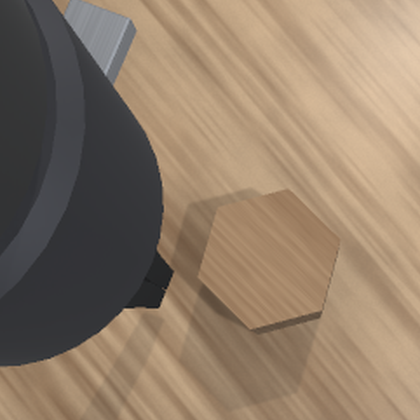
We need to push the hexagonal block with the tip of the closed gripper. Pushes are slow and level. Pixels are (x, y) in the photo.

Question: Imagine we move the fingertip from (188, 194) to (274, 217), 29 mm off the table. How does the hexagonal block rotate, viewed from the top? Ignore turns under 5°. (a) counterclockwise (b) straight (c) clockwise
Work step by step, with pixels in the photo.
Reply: In the photo, it goes mostly right.
The center of mass is at (272, 266). Projected to the push's height, it's at (270, 262).
The push's line passes above the center of mass.
Pushing right, above the center of mass, turns it clockwise.
Answer: c
